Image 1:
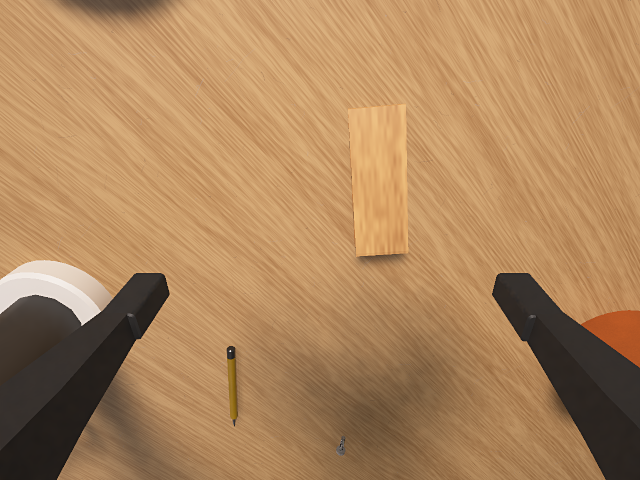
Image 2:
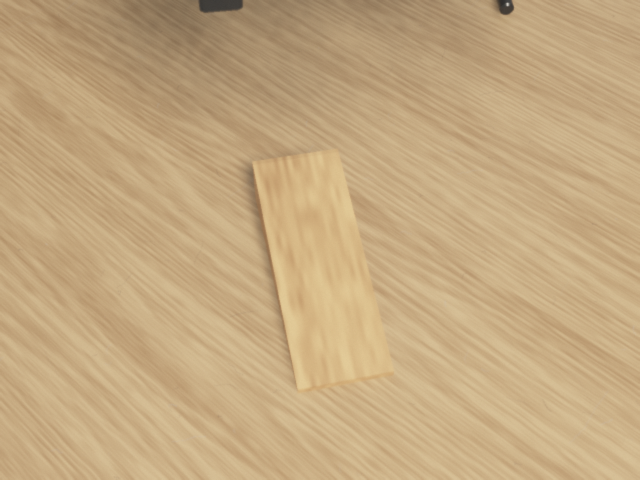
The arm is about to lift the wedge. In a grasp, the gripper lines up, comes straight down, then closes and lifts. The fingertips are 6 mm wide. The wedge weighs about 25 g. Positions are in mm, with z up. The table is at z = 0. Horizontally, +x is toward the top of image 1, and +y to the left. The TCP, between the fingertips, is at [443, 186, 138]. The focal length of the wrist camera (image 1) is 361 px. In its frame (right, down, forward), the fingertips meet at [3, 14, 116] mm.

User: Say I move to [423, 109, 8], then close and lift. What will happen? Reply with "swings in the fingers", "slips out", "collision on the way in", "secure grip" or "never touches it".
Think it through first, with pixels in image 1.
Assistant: Open fingertips: [365, 198] and [526, 197]
Their height above the table: 8 mm
Way in: a finger hits the wedge at [364, 208].
Answer: collision on the way in

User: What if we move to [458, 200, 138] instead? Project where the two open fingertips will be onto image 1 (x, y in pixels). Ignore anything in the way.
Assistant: [115, 244] and [458, 243]

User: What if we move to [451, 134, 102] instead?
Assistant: [328, 219] and [596, 217]

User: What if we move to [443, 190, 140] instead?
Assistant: [152, 287] and [481, 287]

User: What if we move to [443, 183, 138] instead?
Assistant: [175, 284] and [501, 284]
